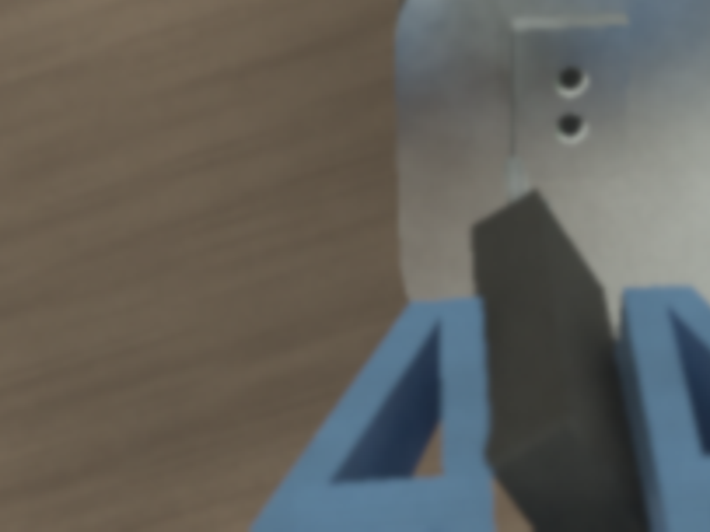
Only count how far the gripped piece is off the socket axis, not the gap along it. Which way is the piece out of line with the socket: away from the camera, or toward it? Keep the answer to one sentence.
It is out of line away from the camera.

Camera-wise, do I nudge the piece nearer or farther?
nearer

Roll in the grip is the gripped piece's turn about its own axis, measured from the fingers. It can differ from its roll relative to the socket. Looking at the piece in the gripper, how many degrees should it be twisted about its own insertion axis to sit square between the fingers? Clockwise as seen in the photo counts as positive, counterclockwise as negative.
31°

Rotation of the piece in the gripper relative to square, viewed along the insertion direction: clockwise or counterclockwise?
Counterclockwise

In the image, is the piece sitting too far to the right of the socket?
No

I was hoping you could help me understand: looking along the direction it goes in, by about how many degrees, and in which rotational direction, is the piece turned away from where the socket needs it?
31° counterclockwise
